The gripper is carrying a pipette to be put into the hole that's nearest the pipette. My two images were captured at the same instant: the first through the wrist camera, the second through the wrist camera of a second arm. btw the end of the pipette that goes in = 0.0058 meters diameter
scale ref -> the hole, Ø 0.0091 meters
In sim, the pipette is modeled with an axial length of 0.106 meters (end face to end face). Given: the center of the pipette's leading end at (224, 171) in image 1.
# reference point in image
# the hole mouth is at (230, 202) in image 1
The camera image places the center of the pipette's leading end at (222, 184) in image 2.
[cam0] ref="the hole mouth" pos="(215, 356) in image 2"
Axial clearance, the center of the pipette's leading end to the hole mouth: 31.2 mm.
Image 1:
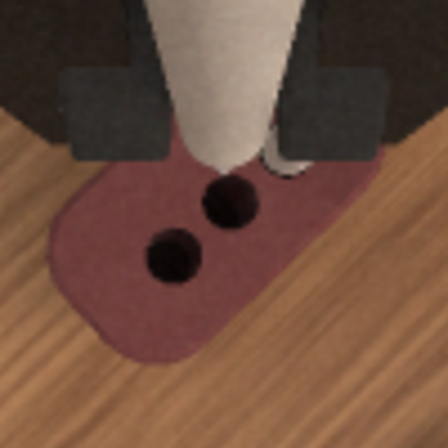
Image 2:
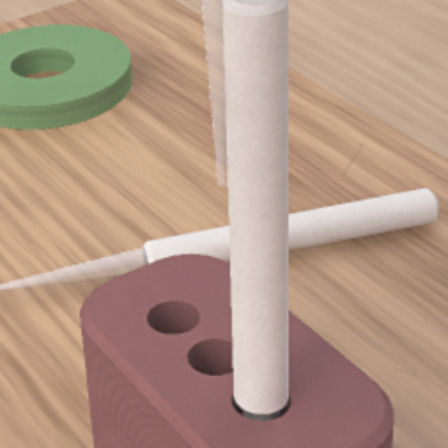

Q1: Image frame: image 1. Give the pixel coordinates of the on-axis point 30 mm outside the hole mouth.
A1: (251, 183)
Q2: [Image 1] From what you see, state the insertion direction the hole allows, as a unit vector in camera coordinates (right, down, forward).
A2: [-0.08, 0.15, 0.99]
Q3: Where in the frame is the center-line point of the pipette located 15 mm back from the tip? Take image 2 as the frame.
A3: (220, 94)
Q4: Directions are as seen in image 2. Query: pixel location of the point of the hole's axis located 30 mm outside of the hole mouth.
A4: (209, 204)
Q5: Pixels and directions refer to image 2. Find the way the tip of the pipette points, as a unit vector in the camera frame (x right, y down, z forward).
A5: [0.09, 0.90, 0.44]
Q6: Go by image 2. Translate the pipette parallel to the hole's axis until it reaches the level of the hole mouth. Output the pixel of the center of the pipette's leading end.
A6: (227, 343)
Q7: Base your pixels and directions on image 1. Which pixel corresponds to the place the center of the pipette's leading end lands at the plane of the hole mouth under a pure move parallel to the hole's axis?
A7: (207, 193)
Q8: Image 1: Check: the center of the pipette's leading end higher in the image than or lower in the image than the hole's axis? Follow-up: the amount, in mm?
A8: 1 mm higher
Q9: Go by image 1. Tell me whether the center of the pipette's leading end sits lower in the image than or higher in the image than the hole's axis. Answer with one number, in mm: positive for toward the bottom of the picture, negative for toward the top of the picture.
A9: -1
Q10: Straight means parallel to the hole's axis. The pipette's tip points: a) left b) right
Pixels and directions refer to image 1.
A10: b
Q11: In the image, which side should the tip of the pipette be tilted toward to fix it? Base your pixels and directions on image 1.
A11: Left
